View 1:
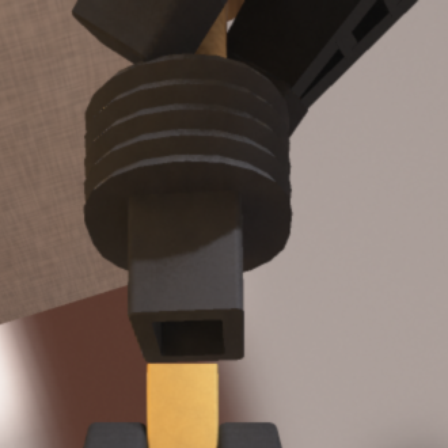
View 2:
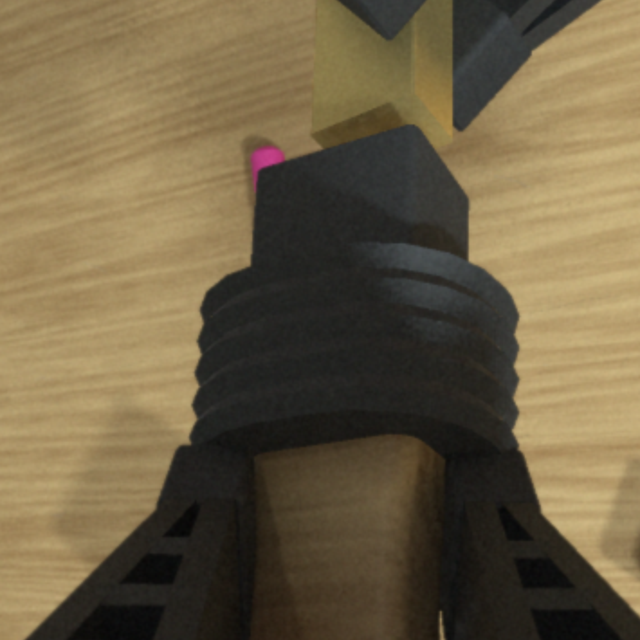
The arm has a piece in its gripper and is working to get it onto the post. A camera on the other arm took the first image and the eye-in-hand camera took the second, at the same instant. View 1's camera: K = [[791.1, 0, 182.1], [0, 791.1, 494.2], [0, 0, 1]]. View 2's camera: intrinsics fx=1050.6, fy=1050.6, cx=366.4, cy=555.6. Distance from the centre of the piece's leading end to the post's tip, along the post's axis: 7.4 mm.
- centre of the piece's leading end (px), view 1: (190, 339)
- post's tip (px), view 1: (182, 378)
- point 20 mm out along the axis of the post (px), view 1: (182, 263)
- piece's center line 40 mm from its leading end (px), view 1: (188, 123)
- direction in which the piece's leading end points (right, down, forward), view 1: [0.01, 0.99, -0.17]
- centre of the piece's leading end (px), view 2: (364, 185)
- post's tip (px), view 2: (382, 138)
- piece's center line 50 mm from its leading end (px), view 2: (348, 551)
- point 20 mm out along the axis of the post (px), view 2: (380, 270)
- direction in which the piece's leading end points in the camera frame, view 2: [0.04, -0.97, 0.25]
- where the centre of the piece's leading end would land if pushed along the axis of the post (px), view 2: (365, 137)
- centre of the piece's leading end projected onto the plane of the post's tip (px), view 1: (190, 381)
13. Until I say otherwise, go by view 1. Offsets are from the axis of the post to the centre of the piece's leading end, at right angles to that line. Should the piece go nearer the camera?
Yes
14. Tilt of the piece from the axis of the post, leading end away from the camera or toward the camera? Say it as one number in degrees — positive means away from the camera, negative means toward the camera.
-2
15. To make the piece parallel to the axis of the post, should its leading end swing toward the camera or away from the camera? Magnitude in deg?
away, 2°
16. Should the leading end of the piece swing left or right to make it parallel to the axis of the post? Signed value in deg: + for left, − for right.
0
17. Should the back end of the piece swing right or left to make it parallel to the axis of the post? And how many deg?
0°
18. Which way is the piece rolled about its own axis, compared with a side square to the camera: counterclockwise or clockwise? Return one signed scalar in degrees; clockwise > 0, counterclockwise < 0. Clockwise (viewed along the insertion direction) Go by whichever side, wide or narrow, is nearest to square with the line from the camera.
4
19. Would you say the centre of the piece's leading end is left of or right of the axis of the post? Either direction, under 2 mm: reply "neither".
neither
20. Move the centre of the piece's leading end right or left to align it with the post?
left
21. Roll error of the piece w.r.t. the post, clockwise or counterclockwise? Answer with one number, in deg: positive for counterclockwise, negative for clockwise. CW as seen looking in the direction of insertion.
-4
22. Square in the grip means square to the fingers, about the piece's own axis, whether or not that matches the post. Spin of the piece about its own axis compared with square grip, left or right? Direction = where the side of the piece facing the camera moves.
right
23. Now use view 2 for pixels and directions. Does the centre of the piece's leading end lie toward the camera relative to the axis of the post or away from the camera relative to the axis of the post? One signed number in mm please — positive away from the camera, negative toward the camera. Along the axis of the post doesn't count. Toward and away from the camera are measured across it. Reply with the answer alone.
-0.1
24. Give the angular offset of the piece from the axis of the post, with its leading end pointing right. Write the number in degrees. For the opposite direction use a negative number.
1
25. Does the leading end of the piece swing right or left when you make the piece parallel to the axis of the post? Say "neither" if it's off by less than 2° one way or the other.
neither
